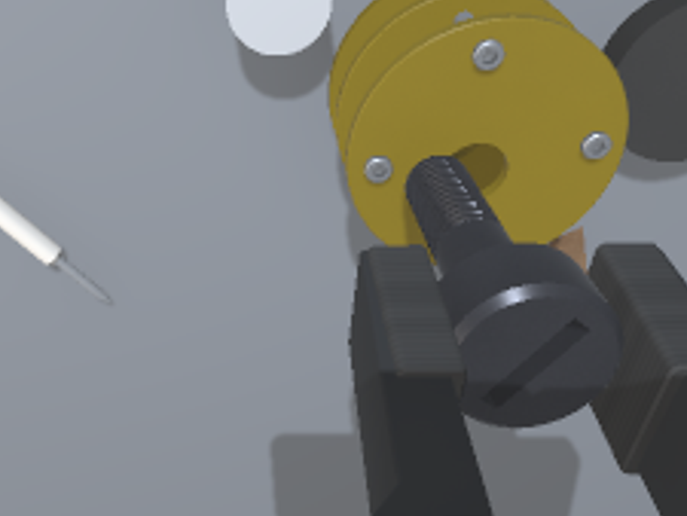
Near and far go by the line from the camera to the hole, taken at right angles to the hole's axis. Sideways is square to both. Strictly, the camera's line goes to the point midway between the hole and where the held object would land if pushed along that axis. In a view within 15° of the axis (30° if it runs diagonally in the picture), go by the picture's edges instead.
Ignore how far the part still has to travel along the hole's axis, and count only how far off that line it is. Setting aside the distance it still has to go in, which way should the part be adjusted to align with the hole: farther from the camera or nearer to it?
Farther
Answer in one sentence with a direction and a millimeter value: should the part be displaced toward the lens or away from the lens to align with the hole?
It should be displaced 6.2 mm away from the lens.
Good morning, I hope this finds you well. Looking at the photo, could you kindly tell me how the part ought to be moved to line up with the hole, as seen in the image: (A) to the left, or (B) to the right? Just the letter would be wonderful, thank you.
B
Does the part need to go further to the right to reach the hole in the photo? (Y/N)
Y
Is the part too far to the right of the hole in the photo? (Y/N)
N
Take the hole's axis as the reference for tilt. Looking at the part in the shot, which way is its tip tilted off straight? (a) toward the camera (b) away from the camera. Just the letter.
b
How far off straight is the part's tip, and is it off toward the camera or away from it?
5°, away from the camera
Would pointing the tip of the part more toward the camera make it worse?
No
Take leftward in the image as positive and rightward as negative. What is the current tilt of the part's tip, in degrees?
2°
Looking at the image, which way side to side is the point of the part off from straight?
Left
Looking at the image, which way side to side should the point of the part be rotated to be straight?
Right
